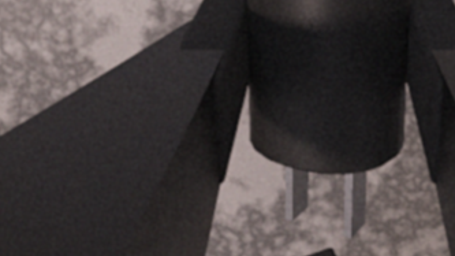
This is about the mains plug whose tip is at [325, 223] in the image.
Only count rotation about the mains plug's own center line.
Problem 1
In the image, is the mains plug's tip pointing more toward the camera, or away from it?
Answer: away
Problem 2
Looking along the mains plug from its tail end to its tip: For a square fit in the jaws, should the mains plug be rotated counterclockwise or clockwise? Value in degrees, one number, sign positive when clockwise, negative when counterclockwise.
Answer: -28
